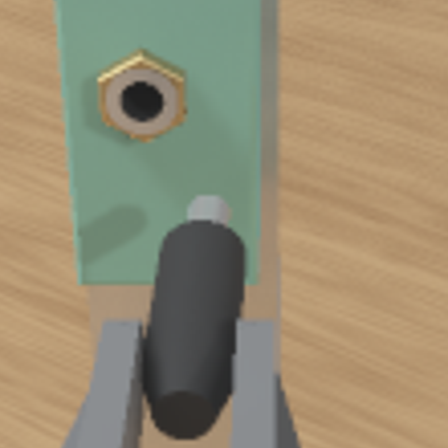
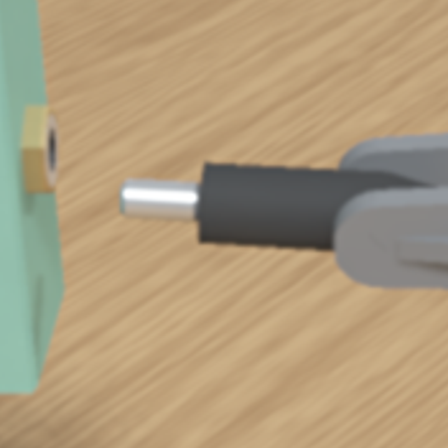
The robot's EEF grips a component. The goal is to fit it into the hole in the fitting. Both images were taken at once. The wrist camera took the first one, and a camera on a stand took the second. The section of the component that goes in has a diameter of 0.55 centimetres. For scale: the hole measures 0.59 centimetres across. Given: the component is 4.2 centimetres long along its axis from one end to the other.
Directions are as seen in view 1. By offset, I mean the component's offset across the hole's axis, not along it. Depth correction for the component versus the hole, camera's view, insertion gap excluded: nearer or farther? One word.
nearer

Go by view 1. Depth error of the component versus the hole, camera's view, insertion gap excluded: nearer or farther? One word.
farther

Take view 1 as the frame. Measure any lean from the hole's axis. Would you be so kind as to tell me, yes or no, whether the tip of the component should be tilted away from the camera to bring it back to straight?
Yes

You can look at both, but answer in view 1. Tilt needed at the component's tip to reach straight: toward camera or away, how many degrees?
Away, 4°
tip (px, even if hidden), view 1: [209, 208]
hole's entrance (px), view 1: [141, 101]
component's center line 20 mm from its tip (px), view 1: [198, 298]
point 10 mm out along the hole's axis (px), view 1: [135, 136]
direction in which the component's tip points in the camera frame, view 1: [0.03, -0.59, 0.81]
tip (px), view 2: [121, 198]
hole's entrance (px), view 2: [51, 150]
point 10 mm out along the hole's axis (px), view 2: [128, 149]
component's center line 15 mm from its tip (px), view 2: [231, 204]
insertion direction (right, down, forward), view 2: [-0.96, -0.01, 0.26]
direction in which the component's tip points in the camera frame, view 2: [-0.97, -0.07, 0.25]
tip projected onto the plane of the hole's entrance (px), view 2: [69, 198]
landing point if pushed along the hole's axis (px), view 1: [211, 182]

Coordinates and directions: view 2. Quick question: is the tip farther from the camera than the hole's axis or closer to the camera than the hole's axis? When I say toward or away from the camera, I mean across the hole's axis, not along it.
farther

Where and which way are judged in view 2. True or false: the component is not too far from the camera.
False
